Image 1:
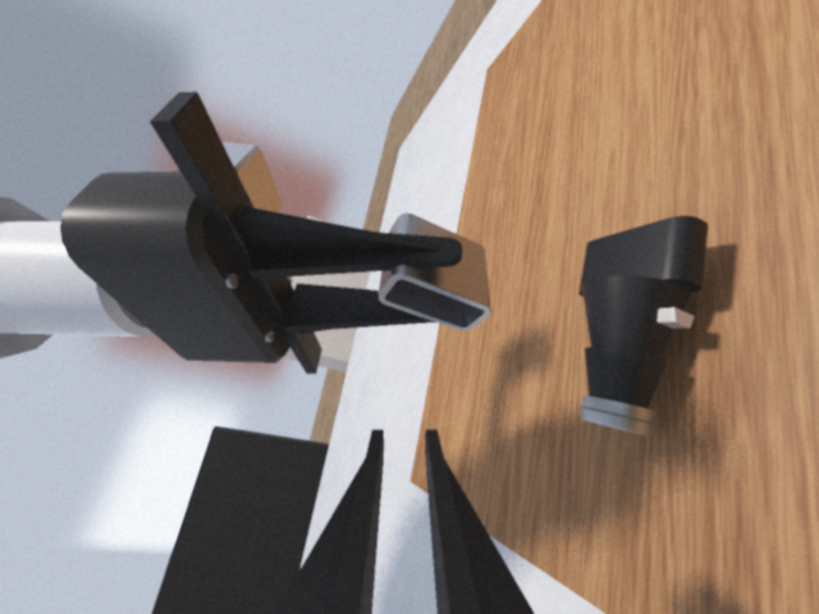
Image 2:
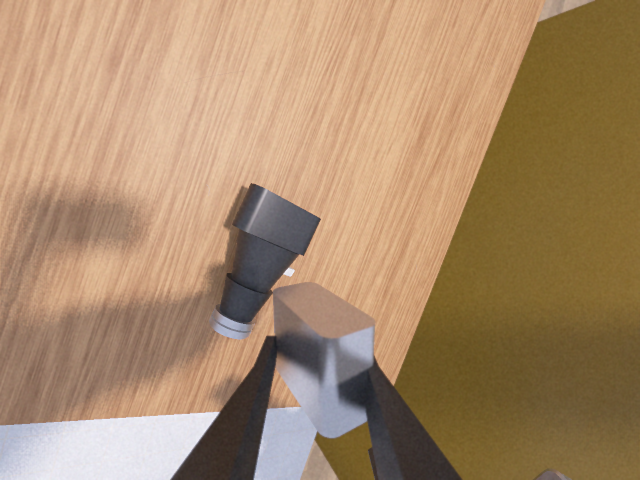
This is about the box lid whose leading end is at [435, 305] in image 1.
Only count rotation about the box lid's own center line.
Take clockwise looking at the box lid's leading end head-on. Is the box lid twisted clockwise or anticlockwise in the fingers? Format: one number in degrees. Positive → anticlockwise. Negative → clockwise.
-30.0
